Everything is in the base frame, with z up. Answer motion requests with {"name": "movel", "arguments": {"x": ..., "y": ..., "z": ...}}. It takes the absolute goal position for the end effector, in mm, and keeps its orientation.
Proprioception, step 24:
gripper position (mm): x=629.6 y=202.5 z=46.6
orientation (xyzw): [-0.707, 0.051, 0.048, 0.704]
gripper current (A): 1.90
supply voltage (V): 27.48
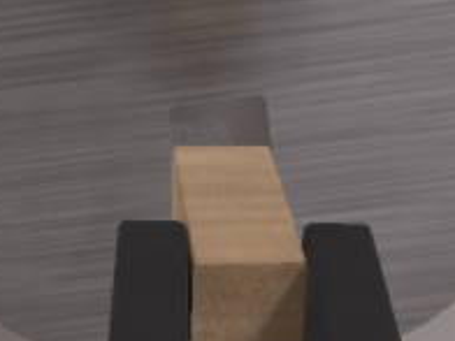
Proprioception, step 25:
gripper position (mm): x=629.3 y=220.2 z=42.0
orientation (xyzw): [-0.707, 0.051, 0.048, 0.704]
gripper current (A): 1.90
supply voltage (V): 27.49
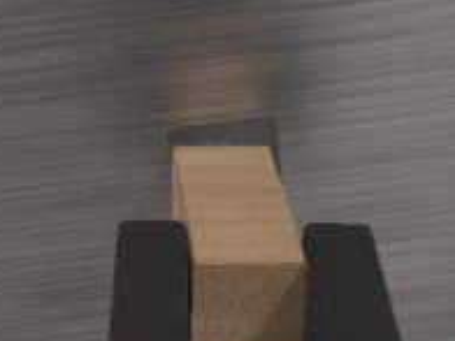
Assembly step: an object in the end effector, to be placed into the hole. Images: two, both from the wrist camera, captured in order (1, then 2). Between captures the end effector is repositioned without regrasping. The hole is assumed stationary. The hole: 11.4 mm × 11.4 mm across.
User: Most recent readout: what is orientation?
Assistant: [-0.707, 0.051, 0.048, 0.704]

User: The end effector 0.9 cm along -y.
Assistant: {"name": "movel", "arguments": {"x": 629.3, "y": 211.2, "z": 42.0}}

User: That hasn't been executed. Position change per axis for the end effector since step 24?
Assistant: x=-0.3 y=17.7 z=-4.6
